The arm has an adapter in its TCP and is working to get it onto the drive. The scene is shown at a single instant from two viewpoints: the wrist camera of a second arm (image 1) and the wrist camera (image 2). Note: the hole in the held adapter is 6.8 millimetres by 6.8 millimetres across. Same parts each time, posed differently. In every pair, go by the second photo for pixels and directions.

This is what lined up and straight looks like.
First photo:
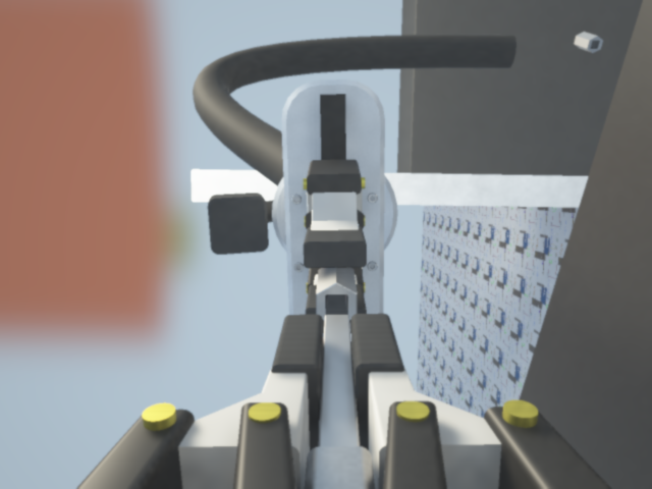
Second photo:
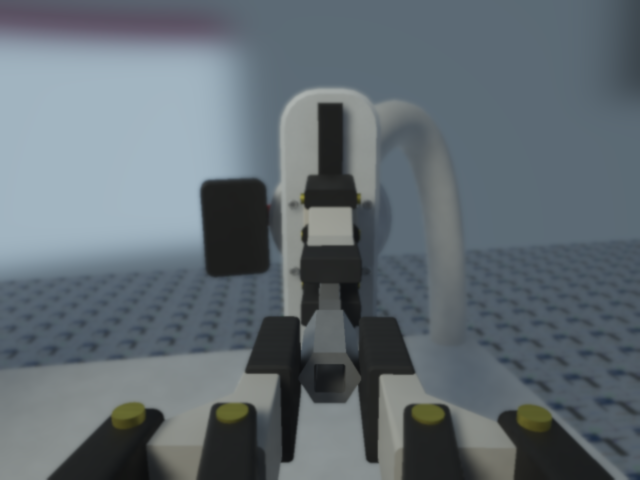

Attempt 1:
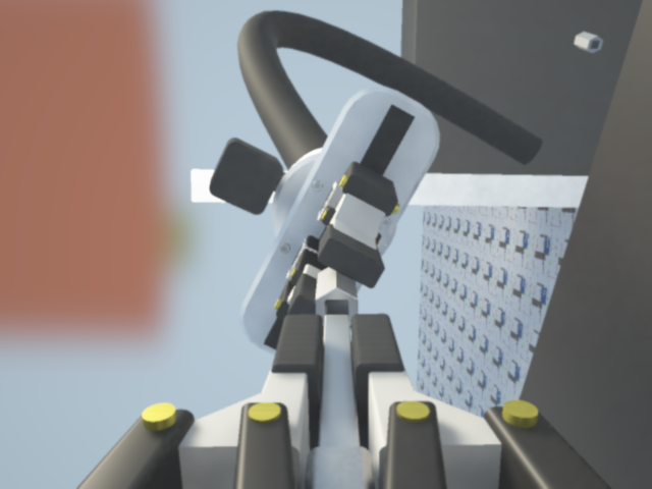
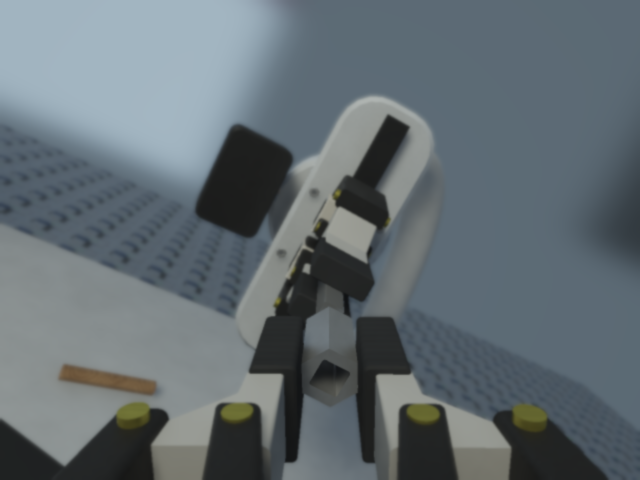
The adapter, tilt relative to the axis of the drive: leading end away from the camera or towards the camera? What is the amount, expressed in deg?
0 degrees

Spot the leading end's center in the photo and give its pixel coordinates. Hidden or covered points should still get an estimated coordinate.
[329, 330]

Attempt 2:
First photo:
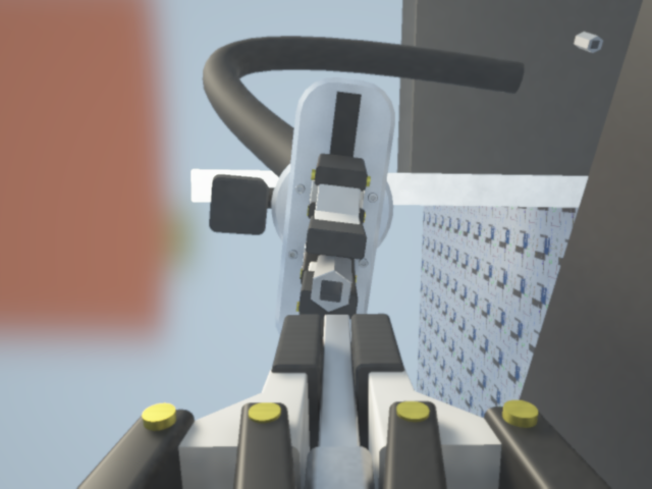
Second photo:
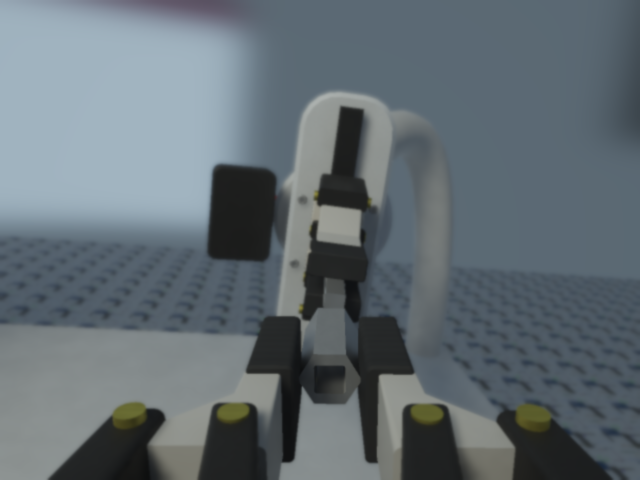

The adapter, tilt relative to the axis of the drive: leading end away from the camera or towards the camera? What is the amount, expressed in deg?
2 degrees towards

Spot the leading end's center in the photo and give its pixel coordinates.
[331, 328]

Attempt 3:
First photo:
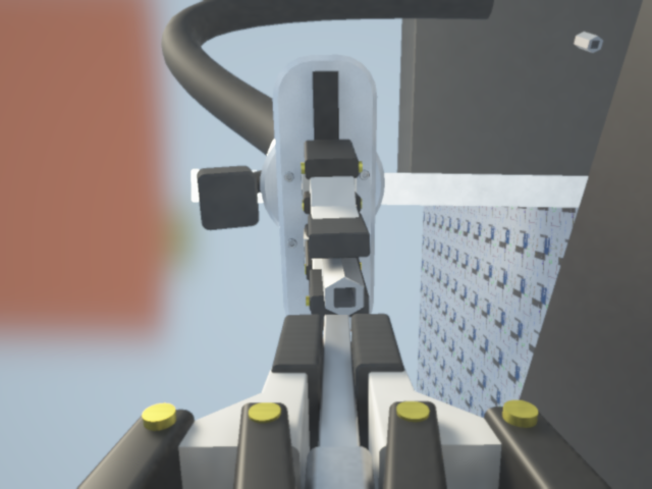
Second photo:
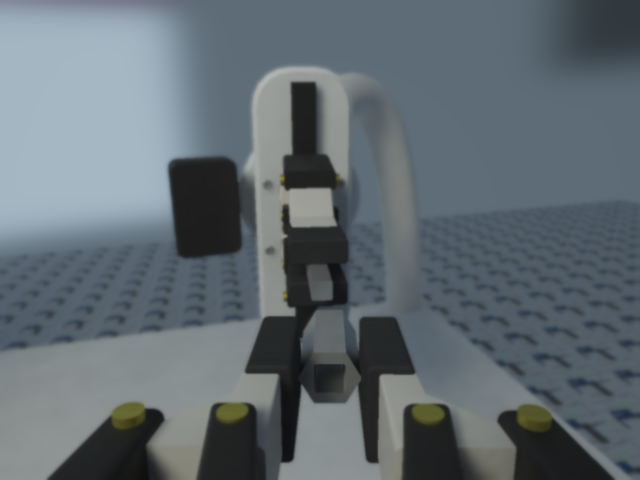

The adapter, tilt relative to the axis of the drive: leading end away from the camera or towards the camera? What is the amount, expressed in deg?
5 degrees away

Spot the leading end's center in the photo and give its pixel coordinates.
[329, 330]
